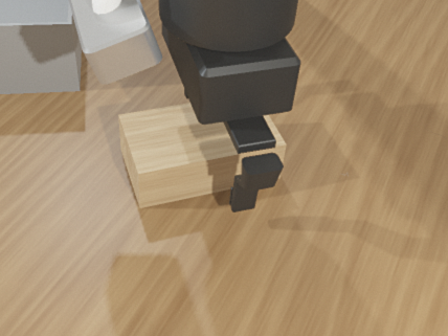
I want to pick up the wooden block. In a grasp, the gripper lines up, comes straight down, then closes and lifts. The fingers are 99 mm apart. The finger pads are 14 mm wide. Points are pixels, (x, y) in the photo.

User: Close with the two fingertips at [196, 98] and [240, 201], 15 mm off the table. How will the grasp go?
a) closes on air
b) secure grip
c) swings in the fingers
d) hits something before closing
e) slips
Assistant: b
